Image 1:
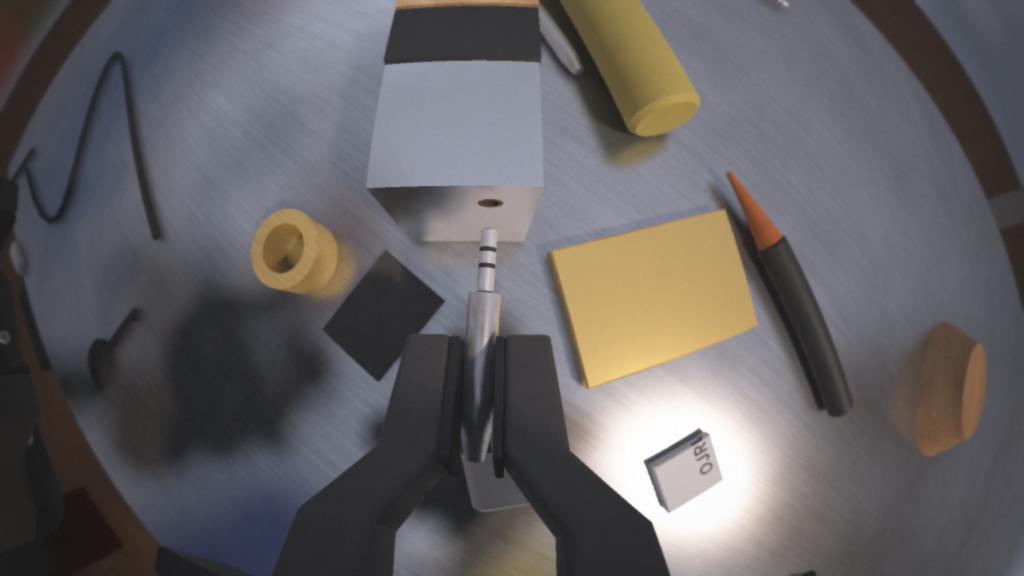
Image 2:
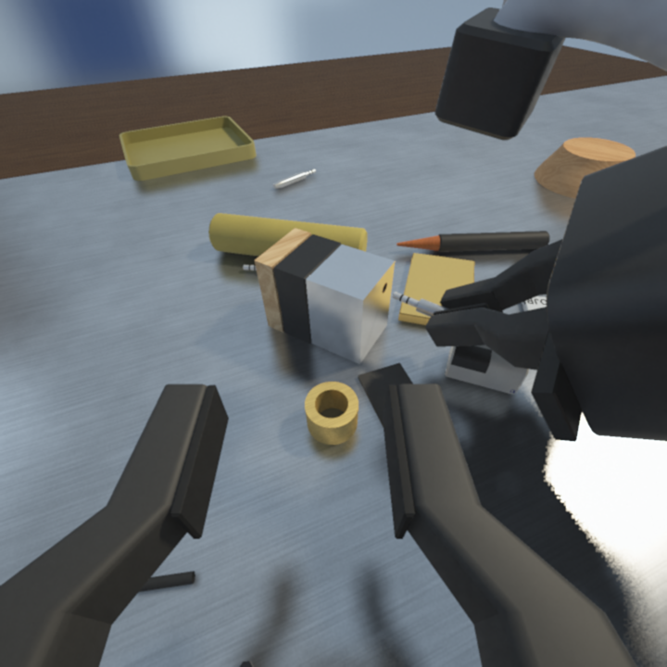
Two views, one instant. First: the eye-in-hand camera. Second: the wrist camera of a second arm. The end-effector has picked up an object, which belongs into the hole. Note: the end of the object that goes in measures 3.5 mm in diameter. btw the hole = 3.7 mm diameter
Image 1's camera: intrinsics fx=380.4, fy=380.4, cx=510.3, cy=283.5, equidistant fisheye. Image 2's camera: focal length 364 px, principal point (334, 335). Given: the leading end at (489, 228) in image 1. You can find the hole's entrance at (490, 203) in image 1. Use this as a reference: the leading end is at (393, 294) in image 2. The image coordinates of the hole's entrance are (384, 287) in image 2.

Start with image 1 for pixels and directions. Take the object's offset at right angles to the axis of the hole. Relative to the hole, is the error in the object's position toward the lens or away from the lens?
Away from the lens
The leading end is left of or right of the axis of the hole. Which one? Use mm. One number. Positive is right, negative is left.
-0.1
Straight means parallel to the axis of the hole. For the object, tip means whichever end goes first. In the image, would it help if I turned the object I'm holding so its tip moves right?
No
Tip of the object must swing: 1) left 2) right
1
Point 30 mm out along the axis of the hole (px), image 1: (489, 347)
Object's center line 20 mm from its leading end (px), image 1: (482, 322)
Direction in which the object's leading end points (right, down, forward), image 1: [0.06, -0.99, 0.12]
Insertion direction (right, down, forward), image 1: [0.00, -0.99, 0.12]
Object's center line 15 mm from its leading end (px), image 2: (421, 305)
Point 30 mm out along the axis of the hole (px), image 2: (442, 307)
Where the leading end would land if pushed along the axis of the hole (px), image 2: (384, 291)
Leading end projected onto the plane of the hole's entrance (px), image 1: (489, 206)
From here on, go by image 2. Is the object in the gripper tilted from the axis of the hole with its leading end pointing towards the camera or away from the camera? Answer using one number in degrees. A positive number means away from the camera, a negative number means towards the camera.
+3
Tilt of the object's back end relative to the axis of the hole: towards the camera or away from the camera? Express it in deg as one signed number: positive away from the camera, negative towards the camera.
-3
